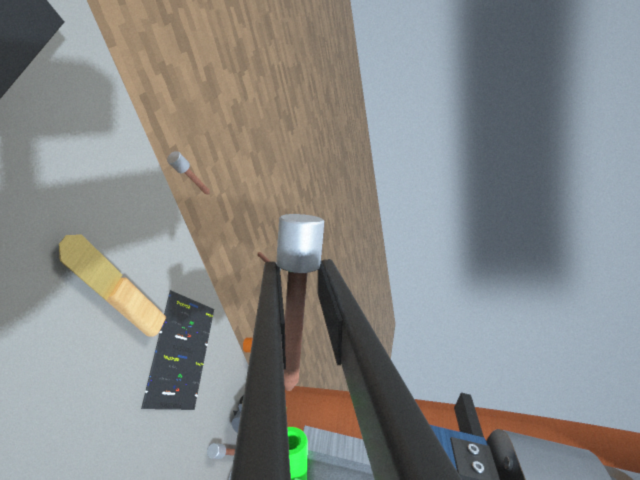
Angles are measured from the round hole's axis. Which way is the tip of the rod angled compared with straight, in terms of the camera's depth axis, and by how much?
Toward the camera, 9°

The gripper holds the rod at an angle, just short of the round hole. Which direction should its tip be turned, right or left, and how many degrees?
Right, 5 degrees

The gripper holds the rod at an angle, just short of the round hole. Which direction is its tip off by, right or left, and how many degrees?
Left, 5 degrees

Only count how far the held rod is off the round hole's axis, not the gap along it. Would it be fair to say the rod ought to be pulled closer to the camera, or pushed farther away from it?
pulled
